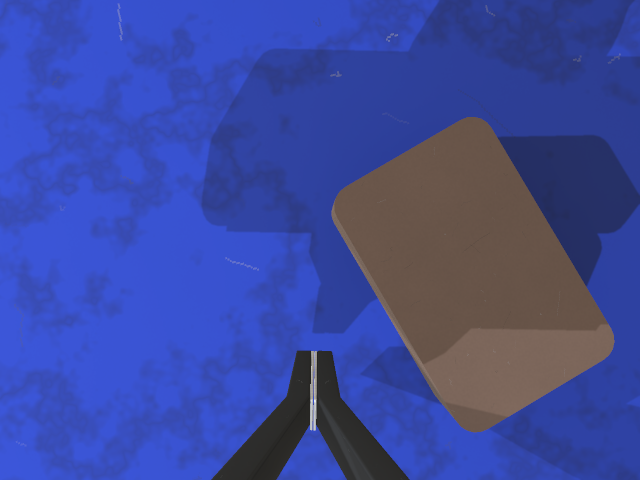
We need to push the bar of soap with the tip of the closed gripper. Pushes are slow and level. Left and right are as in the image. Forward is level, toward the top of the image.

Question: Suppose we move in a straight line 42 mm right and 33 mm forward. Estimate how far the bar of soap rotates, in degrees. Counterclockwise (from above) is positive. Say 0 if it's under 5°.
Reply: -14
